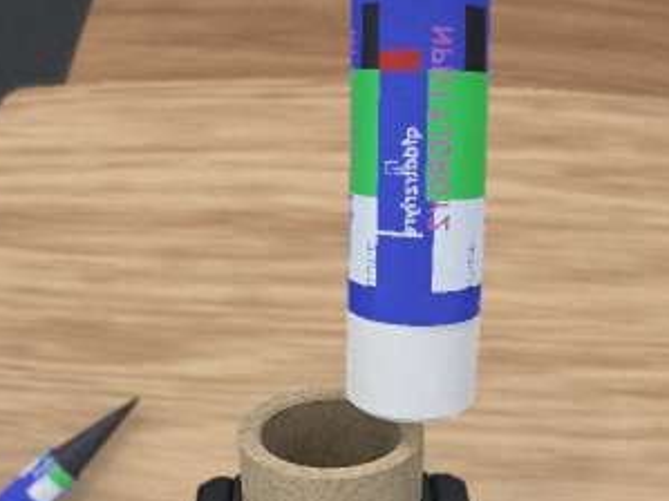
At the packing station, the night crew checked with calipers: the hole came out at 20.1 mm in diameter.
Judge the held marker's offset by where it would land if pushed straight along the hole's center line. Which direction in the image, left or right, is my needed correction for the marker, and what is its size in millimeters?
Left, 11 mm
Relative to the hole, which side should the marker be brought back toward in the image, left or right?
Left
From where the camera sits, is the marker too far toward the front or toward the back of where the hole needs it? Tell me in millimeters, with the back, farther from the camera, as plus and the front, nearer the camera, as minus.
+2 mm
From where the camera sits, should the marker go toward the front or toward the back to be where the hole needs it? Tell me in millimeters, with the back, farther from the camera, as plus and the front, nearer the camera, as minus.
-2 mm
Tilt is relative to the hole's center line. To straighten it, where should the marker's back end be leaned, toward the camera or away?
It should be leaned toward the camera.
